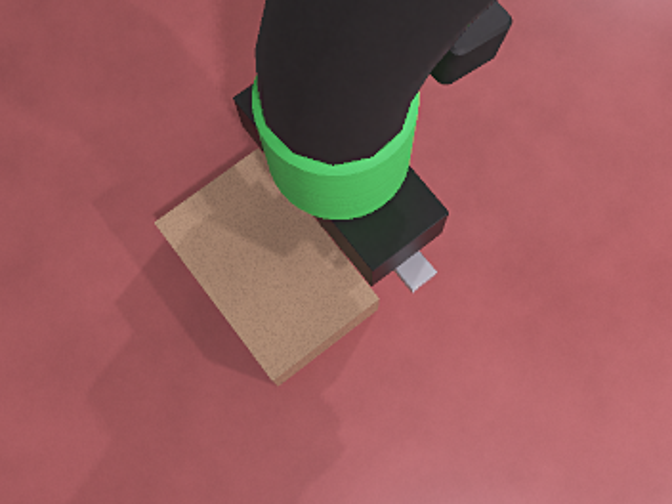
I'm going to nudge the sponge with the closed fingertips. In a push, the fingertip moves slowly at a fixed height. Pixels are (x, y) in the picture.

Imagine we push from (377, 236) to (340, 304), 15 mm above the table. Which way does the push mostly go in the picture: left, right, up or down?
down

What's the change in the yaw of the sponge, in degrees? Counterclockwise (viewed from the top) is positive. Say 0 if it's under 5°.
-23
